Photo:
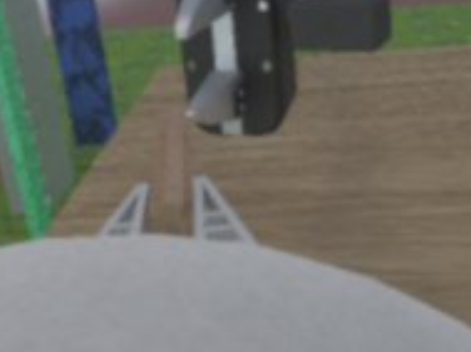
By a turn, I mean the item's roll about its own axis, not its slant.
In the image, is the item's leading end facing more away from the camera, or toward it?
Away
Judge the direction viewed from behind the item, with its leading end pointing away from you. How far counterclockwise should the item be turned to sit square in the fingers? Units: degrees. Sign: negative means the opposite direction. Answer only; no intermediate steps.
13
